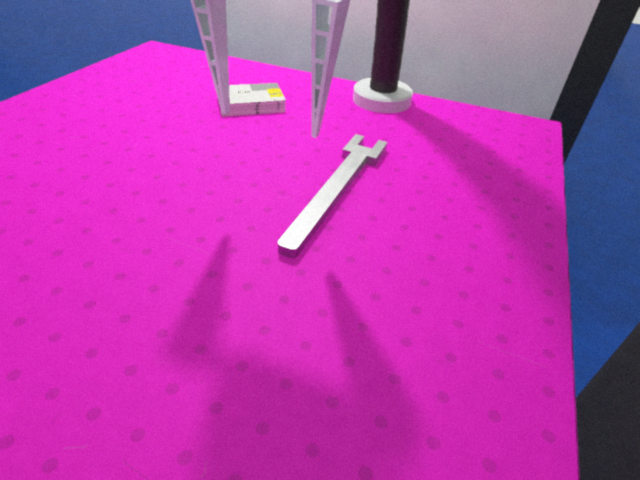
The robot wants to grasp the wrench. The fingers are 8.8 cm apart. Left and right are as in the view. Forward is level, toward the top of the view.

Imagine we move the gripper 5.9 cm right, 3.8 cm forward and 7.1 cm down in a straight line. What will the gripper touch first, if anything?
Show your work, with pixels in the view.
Path of the gripper's tip: (269, 123) to (329, 171)
Height above the table: 9.2 cm to 2.1 cm
Nothing is in the way.
Answer: Nothing
